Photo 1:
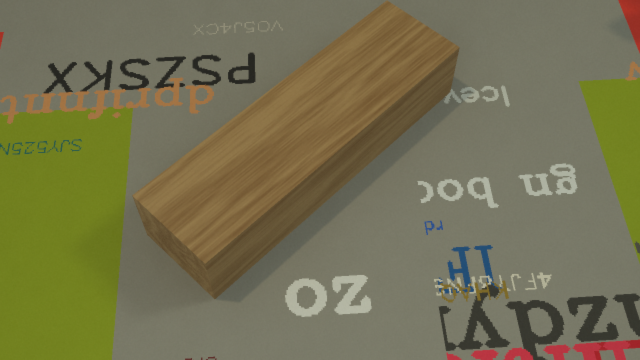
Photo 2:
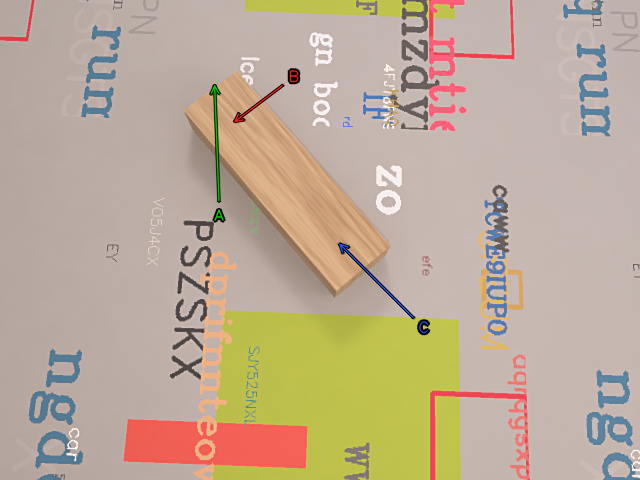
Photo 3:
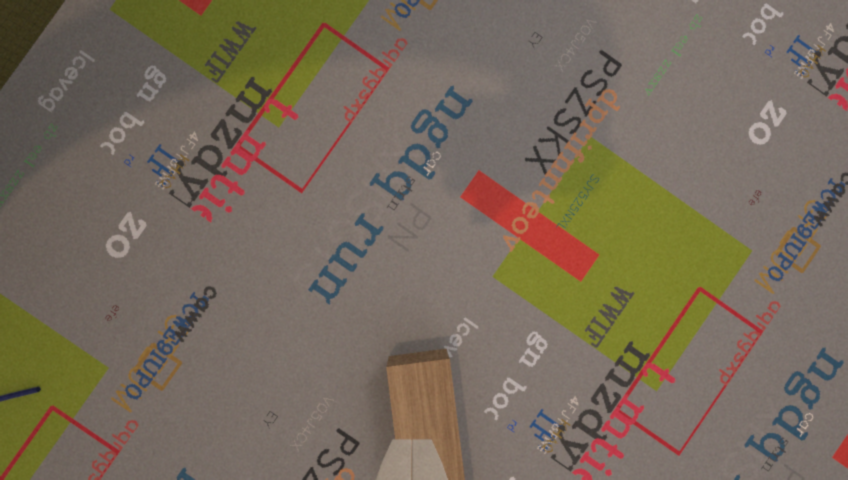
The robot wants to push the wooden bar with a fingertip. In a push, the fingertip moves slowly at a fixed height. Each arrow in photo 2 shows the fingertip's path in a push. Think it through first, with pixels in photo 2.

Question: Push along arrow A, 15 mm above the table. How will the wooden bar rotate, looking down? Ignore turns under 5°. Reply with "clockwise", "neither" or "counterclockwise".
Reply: Center of mass: (285, 184)
Path: (219, 201) to (214, 85)
Looking along the push, its line passes 45 mm left of the center of mass.
Pushing on the left turns it clockwise.
Answer: clockwise
